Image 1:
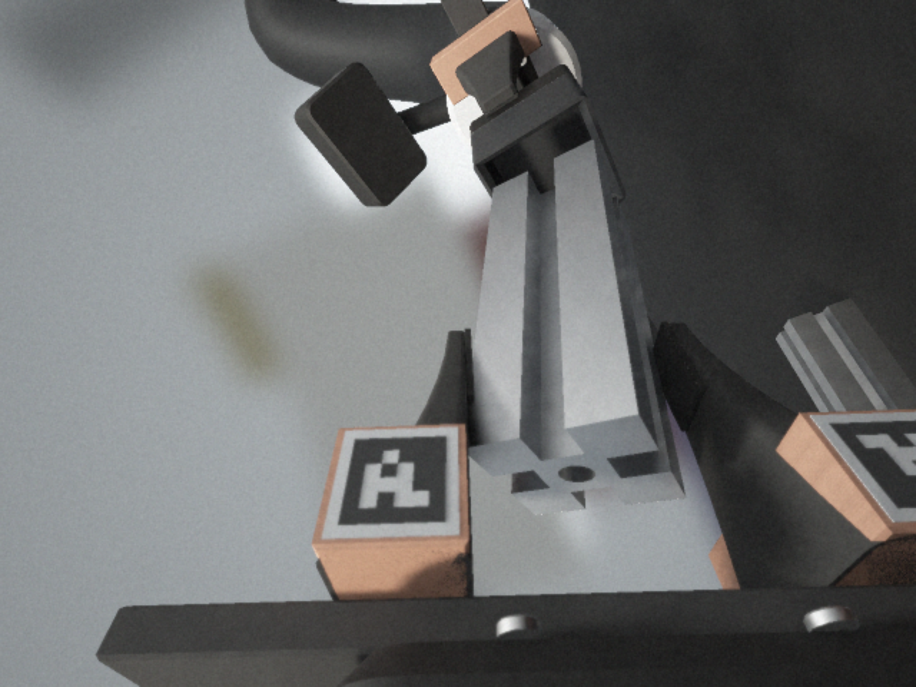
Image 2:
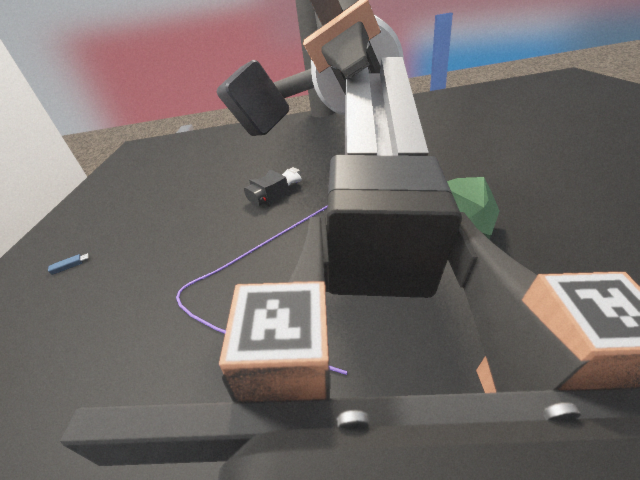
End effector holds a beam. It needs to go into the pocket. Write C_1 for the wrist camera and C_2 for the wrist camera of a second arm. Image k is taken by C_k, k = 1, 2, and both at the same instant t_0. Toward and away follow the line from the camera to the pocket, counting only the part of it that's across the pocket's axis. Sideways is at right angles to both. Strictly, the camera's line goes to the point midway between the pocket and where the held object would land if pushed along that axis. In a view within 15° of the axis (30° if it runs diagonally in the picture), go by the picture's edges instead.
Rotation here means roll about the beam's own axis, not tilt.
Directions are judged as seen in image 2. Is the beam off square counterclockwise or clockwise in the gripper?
Clockwise

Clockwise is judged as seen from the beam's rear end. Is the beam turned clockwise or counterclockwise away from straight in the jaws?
Counterclockwise

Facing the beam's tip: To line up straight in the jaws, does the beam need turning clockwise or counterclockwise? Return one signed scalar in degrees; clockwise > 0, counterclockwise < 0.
-30

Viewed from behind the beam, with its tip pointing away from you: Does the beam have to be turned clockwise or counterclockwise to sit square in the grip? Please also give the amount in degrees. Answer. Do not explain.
Clockwise, 30 degrees
